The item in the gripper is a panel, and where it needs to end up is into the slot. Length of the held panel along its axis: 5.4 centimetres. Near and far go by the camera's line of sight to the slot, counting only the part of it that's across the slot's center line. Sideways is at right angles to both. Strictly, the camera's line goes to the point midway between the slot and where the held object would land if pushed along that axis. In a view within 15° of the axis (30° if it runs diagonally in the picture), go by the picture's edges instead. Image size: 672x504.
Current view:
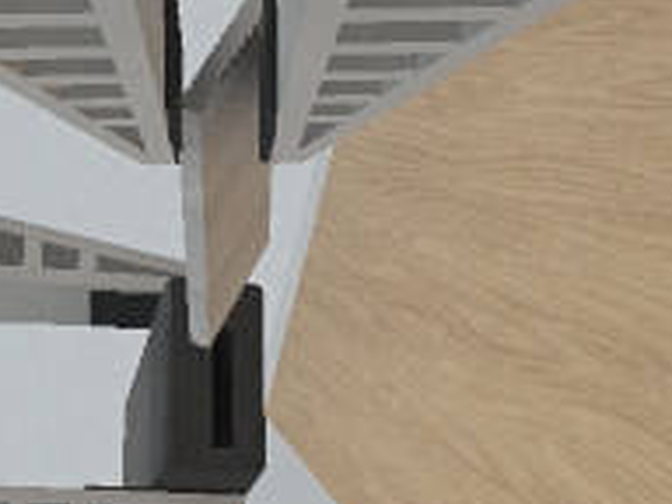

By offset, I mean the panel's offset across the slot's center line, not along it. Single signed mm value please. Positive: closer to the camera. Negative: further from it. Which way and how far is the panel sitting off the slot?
-3
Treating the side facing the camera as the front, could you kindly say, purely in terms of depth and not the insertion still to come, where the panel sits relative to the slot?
Behind it
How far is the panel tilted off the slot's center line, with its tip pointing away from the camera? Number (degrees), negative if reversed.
-1
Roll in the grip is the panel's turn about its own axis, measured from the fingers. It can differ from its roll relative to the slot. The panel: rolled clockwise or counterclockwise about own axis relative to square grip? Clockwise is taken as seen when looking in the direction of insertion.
Clockwise
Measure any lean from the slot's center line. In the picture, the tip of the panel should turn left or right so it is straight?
left
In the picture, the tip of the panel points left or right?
right
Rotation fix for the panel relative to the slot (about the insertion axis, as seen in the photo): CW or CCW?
CCW
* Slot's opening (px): (222, 387)
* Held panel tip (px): (230, 291)
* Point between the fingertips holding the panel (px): (221, 108)
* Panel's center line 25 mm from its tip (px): (229, 193)
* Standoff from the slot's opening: 27 mm
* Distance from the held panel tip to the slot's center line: 6 mm
